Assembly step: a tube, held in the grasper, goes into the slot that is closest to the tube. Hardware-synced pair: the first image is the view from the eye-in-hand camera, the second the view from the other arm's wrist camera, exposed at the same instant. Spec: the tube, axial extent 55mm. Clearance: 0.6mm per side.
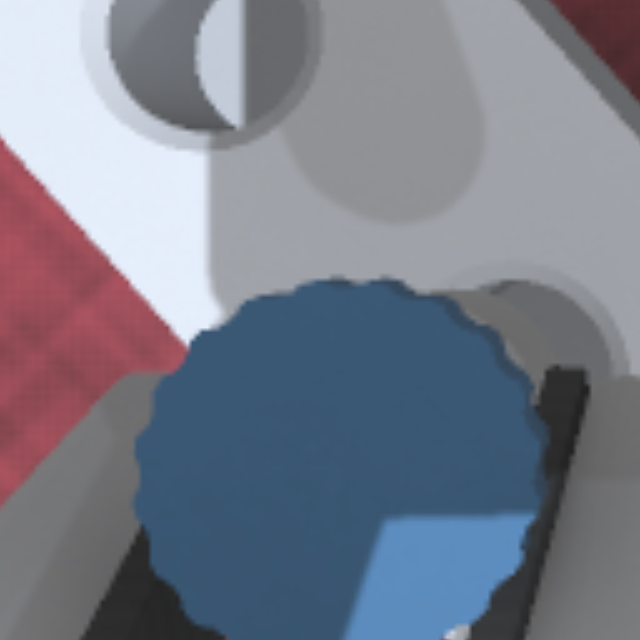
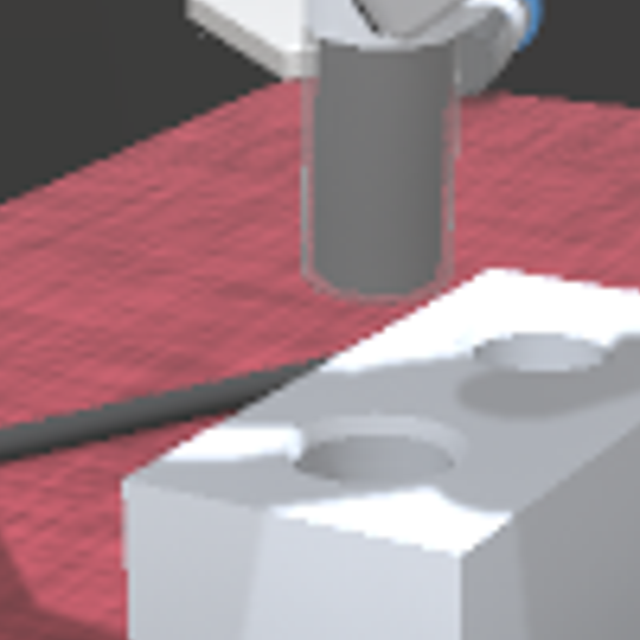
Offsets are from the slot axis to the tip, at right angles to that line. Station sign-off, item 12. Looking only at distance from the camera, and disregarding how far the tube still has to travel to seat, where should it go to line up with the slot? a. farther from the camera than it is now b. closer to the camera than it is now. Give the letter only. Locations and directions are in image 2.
b
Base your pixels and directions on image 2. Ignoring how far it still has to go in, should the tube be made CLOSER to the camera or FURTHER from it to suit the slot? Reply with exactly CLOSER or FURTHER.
CLOSER
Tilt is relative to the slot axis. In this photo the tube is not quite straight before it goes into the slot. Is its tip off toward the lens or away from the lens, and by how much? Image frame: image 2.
Away from the lens, 5°
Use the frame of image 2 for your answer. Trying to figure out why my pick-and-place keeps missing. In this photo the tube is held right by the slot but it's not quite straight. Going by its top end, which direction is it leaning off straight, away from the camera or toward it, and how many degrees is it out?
Toward the camera, 5°
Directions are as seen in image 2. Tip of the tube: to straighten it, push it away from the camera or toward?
Toward
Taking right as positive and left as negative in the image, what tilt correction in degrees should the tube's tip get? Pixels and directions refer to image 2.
2°
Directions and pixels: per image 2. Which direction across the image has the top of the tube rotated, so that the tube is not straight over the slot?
Right
